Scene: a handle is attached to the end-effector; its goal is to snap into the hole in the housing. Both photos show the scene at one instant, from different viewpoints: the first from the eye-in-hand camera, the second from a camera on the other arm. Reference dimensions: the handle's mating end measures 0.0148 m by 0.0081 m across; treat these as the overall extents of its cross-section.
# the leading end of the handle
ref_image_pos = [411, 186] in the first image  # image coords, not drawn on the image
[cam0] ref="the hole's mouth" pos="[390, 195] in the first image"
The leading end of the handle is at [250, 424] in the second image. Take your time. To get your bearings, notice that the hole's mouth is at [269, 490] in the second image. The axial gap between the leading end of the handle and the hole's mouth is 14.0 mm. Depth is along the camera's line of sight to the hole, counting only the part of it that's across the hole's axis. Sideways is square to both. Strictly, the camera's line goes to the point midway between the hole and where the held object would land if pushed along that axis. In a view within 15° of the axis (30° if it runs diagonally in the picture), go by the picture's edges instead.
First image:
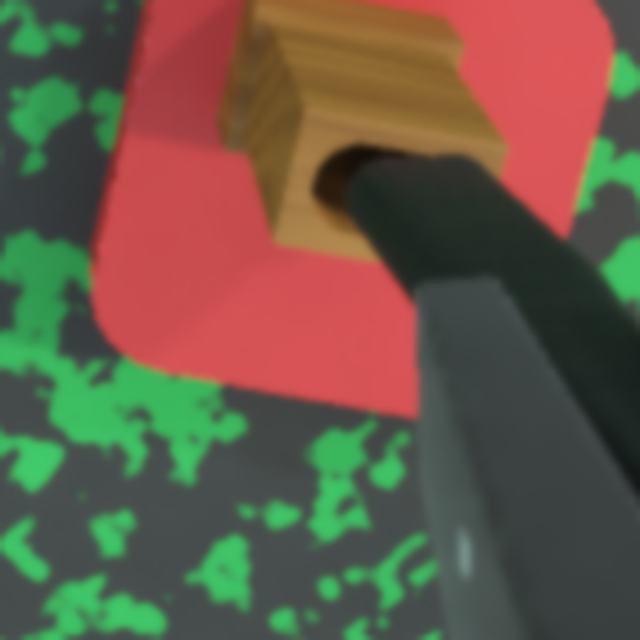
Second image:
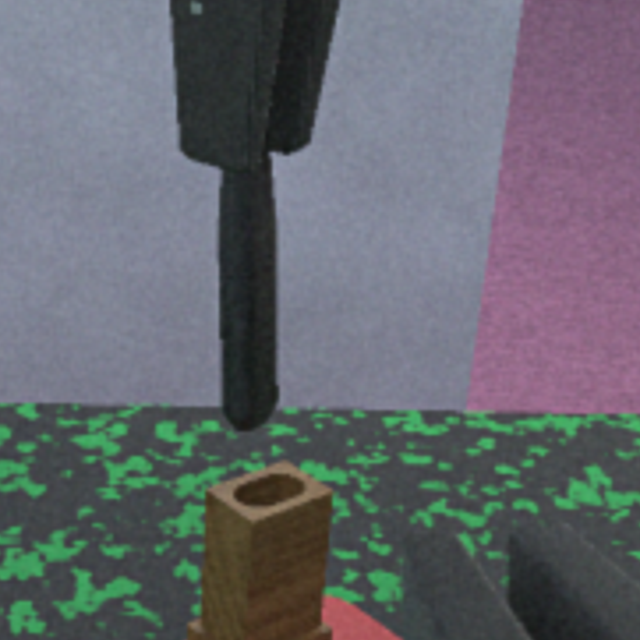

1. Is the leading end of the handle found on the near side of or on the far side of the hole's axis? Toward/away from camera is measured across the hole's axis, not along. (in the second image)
Far side
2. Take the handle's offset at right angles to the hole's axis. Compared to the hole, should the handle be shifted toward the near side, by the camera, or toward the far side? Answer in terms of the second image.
Toward the near side, 3.3 mm.
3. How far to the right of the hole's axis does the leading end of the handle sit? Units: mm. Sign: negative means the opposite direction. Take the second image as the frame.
-5.0
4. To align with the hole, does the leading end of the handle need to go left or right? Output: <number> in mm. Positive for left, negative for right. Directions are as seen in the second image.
-5.0
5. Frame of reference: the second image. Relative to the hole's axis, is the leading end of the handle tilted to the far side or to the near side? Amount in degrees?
Near side, 5°
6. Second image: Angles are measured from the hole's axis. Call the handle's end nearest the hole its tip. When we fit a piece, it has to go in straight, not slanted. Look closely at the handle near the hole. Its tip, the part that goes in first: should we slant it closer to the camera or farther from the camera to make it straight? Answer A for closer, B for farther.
B
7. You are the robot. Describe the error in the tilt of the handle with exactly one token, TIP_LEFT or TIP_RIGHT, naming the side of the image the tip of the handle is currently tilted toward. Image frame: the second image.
TIP_RIGHT
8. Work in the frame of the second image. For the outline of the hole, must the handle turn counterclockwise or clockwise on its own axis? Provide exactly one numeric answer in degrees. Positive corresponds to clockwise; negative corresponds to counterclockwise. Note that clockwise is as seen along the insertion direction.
16
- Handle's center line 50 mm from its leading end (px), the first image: [545, 335]
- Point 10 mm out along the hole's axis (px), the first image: [406, 227]
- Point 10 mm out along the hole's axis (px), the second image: [272, 449]
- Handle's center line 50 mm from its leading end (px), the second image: [247, 194]
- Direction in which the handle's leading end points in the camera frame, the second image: [0.04, 0.94, 0.34]
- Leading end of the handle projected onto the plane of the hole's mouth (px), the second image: [247, 480]
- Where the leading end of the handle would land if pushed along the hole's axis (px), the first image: [388, 142]
